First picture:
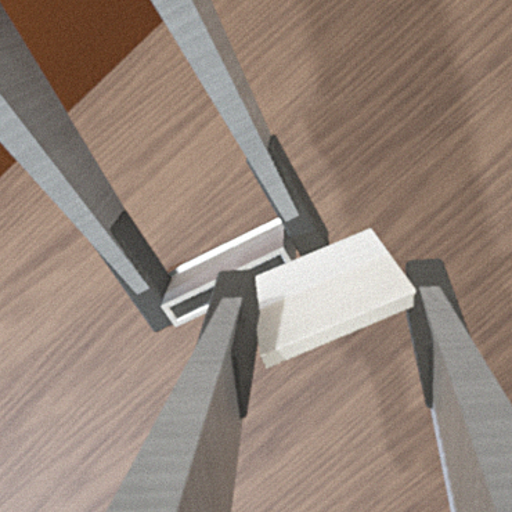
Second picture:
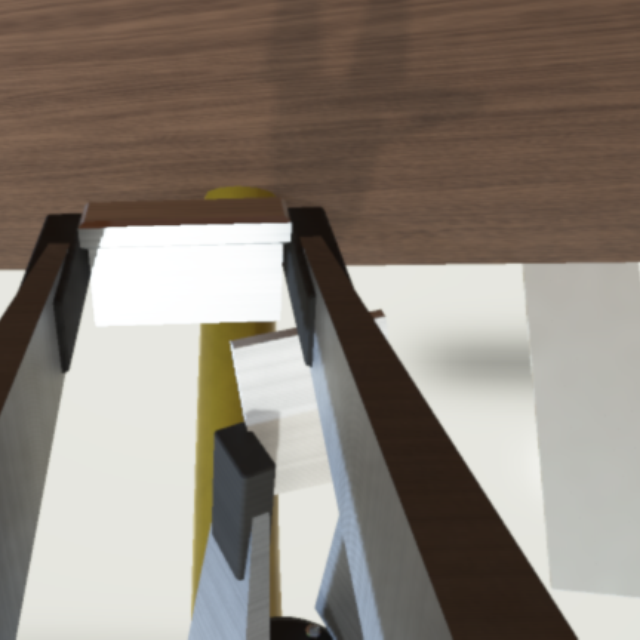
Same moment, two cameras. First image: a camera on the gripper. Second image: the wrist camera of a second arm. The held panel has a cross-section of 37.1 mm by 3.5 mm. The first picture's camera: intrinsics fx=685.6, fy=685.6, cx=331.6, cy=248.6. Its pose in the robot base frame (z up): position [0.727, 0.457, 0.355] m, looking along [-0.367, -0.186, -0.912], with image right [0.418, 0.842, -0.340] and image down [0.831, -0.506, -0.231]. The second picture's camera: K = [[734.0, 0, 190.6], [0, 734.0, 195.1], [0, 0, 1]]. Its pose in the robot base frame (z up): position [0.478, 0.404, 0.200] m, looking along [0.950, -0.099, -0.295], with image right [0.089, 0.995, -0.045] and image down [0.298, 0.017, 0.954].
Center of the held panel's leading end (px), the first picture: (312, 258)
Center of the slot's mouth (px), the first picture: (227, 287)
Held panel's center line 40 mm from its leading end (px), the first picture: (335, 315)
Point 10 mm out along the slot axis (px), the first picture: (224, 303)
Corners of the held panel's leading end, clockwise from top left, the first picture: (250, 278), (370, 228), (374, 239), (255, 289)
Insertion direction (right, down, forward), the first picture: [-0.04, -0.40, 0.91]
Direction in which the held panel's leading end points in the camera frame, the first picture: [-0.16, -0.31, 0.94]
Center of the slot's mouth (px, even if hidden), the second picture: (188, 312)
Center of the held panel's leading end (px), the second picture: (307, 328)
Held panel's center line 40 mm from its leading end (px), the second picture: (324, 455)
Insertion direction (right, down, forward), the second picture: [-0.03, -0.90, -0.44]
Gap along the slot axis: 6 mm
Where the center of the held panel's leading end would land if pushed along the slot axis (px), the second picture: (308, 306)
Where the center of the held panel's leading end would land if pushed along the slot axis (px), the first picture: (312, 250)

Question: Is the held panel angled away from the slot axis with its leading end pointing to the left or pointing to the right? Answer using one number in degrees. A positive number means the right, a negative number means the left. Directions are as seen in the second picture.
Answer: -8

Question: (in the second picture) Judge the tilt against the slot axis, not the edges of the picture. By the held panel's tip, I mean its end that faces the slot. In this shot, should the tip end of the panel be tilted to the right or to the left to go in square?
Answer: It should be tilted to the right.

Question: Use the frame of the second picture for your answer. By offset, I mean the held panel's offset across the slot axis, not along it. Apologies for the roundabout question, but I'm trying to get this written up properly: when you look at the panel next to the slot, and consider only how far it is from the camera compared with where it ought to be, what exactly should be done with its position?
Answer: Move it closer to the camera

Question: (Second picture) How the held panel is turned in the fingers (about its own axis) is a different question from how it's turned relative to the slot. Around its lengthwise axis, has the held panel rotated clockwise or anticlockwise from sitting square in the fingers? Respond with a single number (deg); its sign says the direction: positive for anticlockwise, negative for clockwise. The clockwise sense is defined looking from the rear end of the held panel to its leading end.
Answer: 18

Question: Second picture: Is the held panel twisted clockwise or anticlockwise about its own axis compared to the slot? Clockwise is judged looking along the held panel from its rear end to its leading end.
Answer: Clockwise

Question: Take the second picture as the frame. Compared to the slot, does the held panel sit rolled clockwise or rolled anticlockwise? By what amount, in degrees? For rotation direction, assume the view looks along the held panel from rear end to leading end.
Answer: Clockwise, 6 degrees
